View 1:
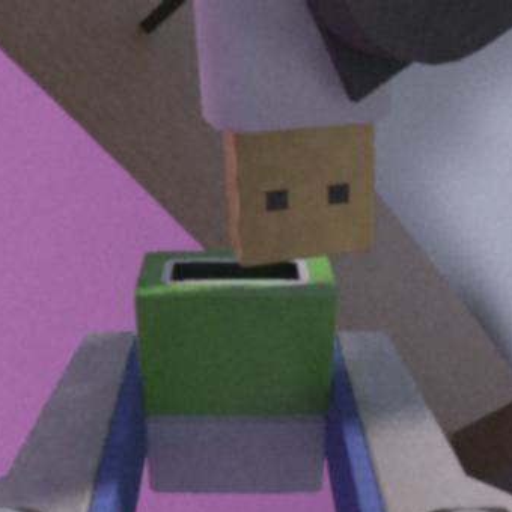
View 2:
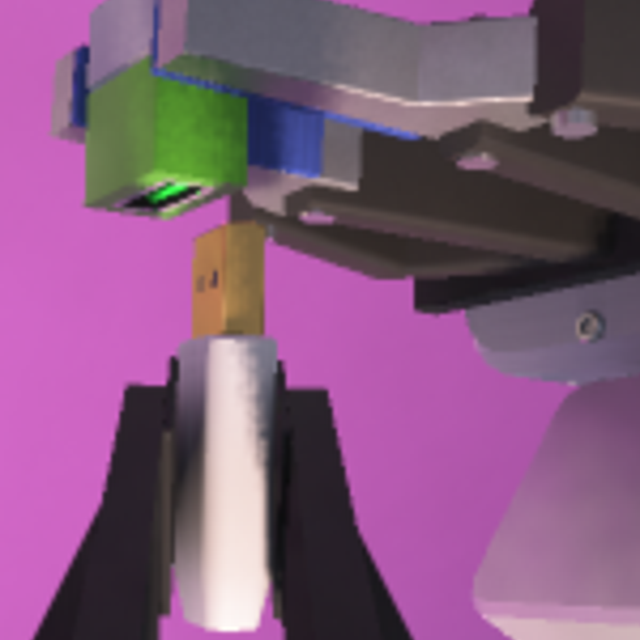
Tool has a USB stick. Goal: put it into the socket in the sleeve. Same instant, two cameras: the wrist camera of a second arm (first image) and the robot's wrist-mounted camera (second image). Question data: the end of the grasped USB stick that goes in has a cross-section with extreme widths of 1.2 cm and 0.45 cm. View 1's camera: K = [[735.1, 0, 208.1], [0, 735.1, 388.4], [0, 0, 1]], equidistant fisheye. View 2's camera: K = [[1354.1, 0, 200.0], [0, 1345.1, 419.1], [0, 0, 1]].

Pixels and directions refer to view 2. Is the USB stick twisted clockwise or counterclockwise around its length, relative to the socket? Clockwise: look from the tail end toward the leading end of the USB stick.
counterclockwise

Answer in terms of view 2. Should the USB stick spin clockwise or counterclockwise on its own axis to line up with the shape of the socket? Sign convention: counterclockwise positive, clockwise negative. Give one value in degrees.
-12

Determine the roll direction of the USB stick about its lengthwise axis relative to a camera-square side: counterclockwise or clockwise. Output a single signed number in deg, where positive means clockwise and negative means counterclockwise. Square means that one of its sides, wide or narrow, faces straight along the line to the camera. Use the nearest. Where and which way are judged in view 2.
18

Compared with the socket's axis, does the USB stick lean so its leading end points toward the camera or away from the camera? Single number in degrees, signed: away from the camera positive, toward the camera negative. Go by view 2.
-4

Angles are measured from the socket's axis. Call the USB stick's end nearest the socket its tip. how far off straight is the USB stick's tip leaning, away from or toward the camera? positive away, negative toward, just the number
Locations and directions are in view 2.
-4°

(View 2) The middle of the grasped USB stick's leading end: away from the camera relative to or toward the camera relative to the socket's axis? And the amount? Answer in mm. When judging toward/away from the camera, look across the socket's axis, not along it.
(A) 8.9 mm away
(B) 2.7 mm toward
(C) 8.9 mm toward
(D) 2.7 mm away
B

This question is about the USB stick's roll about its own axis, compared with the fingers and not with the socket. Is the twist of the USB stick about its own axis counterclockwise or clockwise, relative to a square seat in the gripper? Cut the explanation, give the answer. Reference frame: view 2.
clockwise

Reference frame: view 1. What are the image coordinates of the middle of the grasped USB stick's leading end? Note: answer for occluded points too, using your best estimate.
(301, 249)

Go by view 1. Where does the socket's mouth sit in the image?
(235, 271)

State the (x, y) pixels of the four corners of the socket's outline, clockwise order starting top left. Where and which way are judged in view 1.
(173, 262), (297, 261), (301, 281), (169, 281)

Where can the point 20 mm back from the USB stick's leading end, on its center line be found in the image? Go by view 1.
(294, 22)

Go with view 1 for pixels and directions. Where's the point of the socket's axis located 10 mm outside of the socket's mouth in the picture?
(234, 171)

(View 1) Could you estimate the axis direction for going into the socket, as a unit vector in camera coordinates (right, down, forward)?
[0.02, 0.85, 0.53]

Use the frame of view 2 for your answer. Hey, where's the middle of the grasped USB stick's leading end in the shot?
(228, 231)

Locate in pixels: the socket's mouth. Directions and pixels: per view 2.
(162, 197)

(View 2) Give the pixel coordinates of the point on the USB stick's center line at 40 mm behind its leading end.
(220, 596)

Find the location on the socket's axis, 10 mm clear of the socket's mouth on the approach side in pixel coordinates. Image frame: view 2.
(160, 285)

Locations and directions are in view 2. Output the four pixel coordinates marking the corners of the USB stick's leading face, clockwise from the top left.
(192, 237), (226, 220), (266, 224), (230, 240)

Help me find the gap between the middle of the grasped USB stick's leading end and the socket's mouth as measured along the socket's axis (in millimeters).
4.3 mm

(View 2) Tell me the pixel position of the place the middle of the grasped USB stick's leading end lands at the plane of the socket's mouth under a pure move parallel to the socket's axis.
(229, 192)

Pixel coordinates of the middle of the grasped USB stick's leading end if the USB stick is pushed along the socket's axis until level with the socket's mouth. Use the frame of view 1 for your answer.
(300, 293)
